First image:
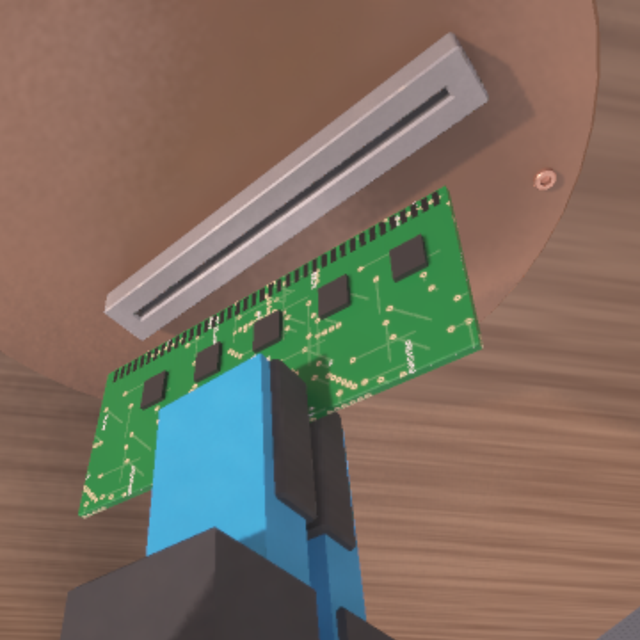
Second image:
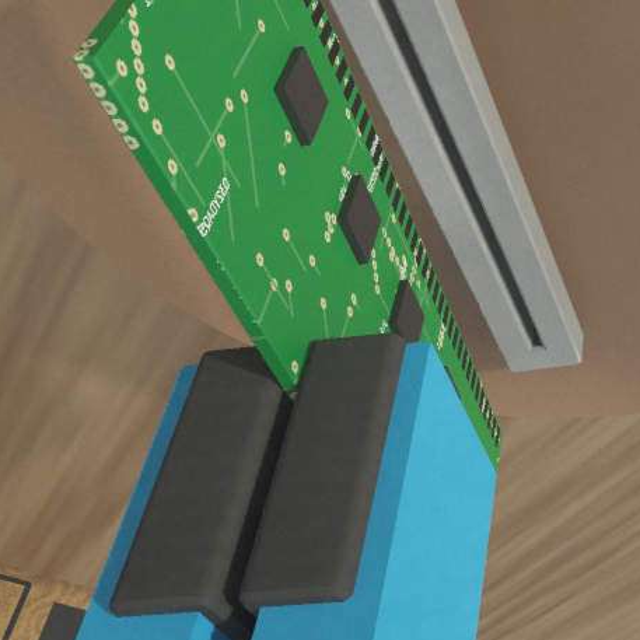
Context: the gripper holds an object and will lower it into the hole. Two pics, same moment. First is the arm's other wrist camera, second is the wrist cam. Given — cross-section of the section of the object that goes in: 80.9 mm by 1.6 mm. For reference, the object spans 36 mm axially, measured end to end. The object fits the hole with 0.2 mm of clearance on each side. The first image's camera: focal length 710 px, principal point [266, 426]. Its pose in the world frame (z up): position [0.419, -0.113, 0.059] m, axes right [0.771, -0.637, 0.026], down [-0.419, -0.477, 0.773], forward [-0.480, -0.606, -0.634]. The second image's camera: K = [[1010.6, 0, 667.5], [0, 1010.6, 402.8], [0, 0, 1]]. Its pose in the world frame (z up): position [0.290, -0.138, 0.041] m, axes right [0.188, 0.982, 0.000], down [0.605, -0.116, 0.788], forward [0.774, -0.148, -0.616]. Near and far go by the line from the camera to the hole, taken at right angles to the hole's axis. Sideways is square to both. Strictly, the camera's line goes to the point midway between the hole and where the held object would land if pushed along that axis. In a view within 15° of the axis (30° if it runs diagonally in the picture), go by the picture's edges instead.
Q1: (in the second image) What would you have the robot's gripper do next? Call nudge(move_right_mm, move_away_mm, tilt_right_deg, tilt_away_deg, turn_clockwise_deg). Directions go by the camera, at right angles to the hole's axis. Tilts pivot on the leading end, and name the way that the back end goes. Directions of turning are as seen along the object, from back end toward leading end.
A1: nudge(3.5, 4.6, 2, 3, -3)
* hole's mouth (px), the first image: [272, 219]
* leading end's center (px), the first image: [255, 295]
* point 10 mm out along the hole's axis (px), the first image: [274, 249]
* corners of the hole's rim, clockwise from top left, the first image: [139, 311], [438, 94], [443, 102], [145, 316]
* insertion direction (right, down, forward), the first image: [-0.03, -0.77, 0.63]
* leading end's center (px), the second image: [403, 212]
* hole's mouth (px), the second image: [448, 149]
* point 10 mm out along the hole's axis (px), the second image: [437, 200]
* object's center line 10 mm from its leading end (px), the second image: [387, 269]
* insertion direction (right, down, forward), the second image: [0.00, -0.79, 0.62]
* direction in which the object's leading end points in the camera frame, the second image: [0.01, -0.75, 0.66]
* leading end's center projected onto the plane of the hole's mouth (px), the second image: [427, 114]
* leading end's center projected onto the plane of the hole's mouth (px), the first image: [253, 237]
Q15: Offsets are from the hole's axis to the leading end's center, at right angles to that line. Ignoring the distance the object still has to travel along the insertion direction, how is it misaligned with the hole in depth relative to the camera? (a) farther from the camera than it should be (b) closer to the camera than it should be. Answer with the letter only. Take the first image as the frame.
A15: a
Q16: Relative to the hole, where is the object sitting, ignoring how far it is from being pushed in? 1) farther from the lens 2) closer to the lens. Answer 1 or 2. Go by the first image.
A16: 1
